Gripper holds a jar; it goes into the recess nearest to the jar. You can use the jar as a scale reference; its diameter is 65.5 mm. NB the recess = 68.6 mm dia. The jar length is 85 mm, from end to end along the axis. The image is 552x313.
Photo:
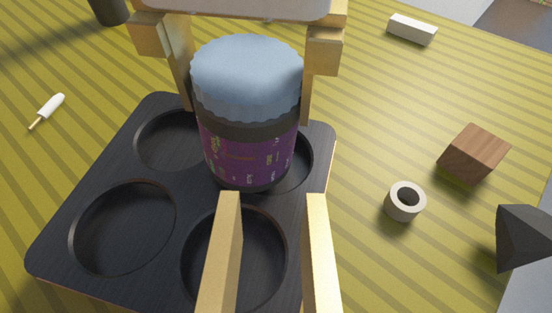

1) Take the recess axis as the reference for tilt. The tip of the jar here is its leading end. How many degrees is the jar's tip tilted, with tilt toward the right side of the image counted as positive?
-5°
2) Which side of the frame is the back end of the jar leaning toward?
Right
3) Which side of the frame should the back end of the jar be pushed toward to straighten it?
Left
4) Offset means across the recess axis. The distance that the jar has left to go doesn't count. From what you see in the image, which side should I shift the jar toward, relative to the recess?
The right
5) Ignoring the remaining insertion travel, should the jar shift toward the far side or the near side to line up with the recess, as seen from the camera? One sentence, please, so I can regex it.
It should shift toward the far side.
